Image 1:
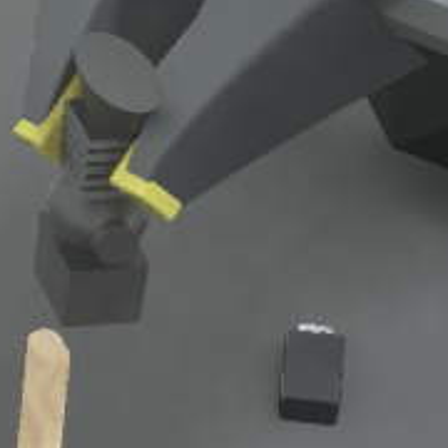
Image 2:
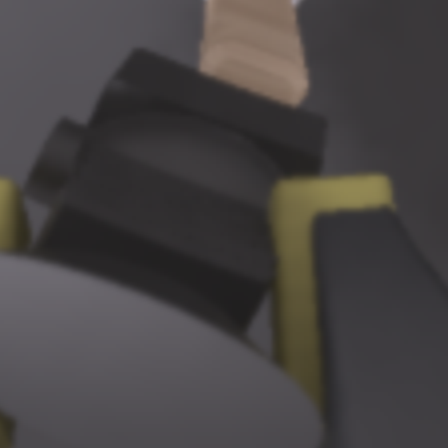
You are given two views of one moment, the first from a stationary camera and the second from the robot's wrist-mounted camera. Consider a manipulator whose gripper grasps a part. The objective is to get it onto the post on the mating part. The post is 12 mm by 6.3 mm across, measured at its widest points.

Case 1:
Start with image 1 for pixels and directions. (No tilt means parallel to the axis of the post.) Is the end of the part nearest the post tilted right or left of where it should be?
left
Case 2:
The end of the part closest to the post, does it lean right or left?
It leans left.
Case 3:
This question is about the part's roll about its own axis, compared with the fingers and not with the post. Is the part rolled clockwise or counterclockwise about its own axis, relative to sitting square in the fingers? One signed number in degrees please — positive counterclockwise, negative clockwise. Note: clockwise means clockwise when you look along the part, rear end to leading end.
-22
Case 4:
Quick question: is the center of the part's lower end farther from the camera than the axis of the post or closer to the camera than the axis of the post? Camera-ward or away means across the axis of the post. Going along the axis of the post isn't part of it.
closer
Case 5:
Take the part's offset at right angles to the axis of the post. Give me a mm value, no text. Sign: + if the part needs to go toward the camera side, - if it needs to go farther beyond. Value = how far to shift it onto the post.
-1.7
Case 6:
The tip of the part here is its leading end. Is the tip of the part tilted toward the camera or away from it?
away
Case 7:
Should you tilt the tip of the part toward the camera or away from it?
toward
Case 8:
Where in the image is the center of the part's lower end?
(86, 294)
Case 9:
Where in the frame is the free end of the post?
(49, 339)
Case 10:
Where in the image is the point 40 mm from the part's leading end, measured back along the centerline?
(113, 107)
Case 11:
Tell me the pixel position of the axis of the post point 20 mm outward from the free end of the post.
(59, 244)
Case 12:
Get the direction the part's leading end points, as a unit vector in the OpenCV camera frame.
[0.00, 0.80, 0.60]
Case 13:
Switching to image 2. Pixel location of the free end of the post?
(254, 81)
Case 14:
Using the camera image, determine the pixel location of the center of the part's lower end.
(203, 144)
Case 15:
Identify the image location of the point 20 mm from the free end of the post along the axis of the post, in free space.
(257, 149)
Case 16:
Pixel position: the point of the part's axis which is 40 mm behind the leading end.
(124, 322)
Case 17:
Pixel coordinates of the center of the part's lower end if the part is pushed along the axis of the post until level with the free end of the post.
(206, 107)
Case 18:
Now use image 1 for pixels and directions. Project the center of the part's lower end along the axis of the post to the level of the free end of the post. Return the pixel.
(80, 347)
